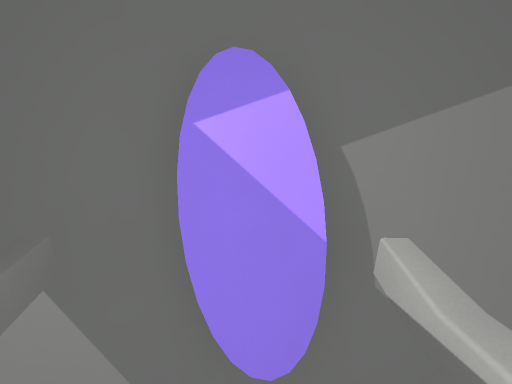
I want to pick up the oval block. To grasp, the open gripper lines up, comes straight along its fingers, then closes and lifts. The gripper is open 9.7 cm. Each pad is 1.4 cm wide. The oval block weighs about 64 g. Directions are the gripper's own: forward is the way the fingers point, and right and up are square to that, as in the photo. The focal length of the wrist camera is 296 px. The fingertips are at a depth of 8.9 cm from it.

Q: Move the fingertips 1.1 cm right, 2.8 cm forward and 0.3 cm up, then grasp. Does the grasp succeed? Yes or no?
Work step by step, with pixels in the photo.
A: Open fingertips: (126, 206) and (376, 208)
Their height above the table: 0.9 cm
Way in: clear.
The fingers overlap it by 0.8 cm from their tips.
Width at the pads: 5.4 cm
Once gripped, the pads press on it head-on.
Weight: about 64 g
Center of mass: (251, 209)
The pads can hold that.
Answer: Yes

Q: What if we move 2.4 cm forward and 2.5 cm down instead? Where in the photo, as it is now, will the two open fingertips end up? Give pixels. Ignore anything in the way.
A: (106, 272) and (343, 273)

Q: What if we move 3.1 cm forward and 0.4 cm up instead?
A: (100, 200) and (348, 202)
